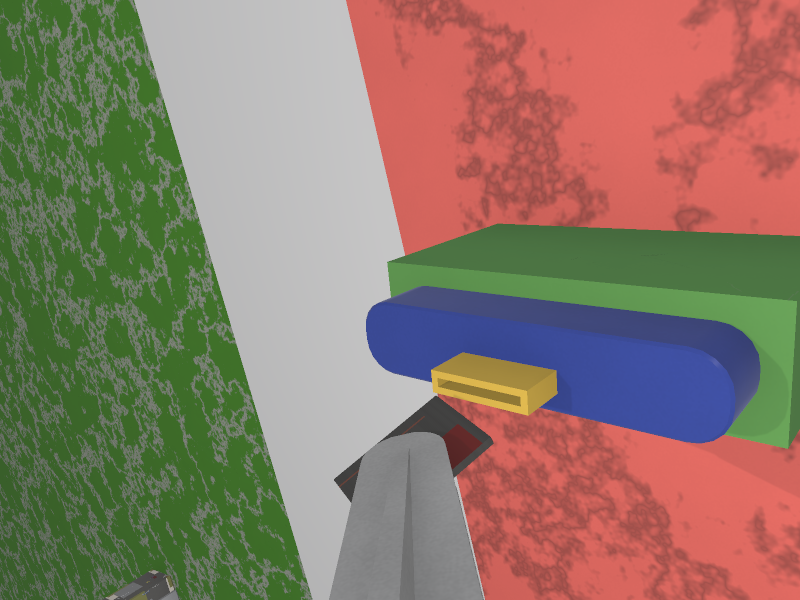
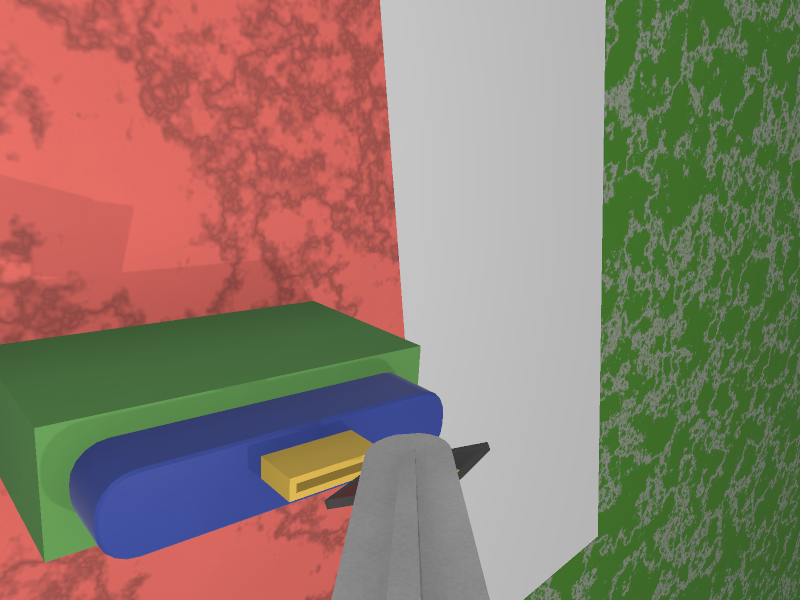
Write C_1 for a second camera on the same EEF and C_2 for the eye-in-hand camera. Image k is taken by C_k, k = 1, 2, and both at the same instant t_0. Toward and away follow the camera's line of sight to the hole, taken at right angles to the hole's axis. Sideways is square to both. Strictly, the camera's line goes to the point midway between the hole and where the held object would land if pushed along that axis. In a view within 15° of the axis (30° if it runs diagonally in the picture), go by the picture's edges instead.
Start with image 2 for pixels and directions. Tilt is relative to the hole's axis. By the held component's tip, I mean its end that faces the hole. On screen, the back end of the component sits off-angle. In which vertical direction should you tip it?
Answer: Down

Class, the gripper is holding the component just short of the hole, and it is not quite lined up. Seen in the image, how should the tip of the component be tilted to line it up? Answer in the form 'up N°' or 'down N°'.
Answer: up 34.6°

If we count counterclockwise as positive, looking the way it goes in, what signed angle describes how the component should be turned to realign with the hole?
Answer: -1.9°

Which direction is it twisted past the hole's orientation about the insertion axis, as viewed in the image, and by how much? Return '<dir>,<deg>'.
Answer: counterclockwise,1.9

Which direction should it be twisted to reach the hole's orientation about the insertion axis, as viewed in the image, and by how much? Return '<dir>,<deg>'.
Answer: clockwise,1.9

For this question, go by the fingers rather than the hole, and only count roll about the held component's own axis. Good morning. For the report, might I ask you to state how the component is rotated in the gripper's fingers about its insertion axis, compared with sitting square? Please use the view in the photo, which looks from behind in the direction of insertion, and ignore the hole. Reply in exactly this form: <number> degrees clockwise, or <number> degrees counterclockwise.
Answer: 8.0 degrees clockwise

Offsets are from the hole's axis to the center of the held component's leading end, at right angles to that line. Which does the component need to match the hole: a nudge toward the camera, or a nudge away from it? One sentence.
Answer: It needs a nudge away from the camera.
